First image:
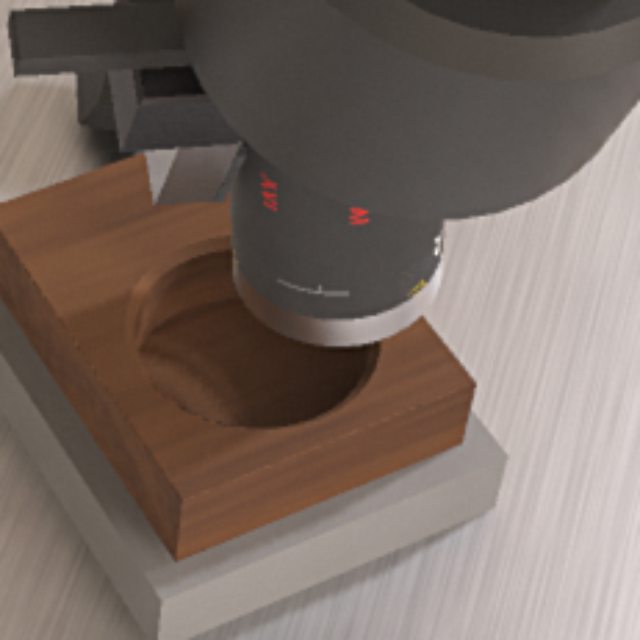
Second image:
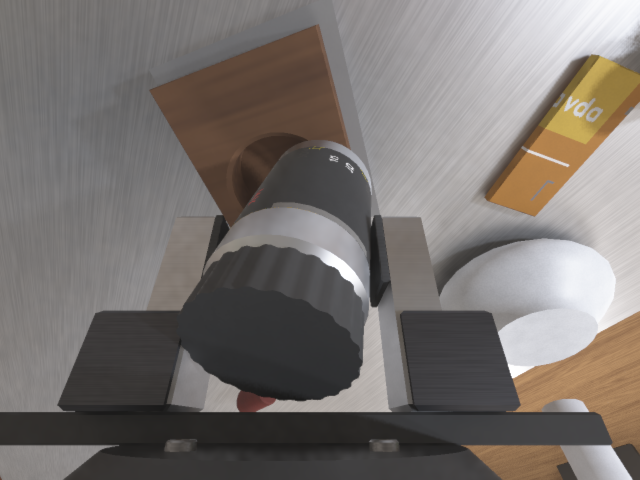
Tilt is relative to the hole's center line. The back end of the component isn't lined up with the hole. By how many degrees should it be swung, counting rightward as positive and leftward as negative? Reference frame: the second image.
+6°
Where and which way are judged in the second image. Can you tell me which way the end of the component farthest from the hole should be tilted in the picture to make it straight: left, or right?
Right
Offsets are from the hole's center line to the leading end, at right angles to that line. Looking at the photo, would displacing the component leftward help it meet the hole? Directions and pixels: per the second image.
Yes
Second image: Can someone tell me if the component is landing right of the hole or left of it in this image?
It's landing right of it.
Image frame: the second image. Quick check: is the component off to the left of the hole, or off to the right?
It's off to the right.
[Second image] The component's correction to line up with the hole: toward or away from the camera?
Away
